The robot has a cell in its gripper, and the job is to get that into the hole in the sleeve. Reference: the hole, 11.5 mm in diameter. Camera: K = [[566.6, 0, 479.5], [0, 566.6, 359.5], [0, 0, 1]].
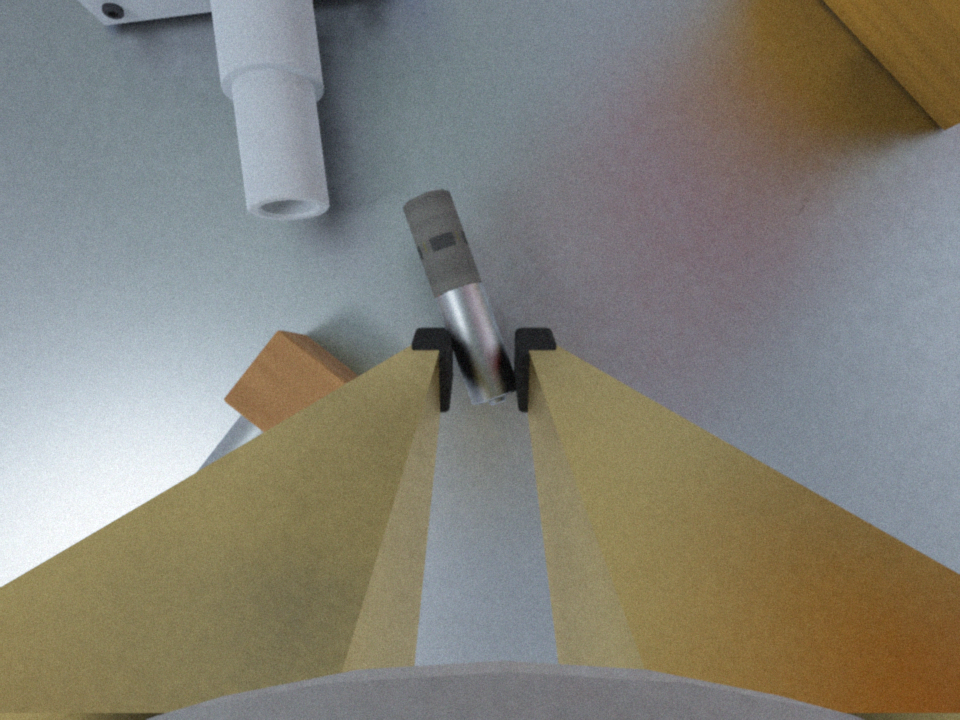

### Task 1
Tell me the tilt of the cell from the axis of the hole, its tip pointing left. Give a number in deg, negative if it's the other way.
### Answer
11.9

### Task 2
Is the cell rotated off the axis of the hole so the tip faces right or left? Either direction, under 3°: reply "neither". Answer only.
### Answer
Left

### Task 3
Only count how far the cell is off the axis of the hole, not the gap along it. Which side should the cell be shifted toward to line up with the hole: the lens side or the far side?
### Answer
the far side

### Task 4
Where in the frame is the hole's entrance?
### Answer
(289, 209)

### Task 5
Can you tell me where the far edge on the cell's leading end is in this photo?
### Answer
(424, 207)

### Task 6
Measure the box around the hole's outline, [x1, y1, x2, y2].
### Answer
[261, 201, 316, 217]

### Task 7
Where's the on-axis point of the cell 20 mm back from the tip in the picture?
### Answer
(457, 289)

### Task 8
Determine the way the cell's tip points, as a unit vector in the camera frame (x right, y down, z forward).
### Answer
[-0.33, -0.94, 0.01]

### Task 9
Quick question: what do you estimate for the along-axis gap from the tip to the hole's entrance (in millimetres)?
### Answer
3

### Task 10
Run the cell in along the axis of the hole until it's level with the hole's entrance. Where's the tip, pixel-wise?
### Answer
(424, 185)

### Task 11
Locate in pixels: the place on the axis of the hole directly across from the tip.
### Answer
(291, 223)

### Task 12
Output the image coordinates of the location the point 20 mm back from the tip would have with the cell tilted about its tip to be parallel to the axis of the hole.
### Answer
(438, 293)
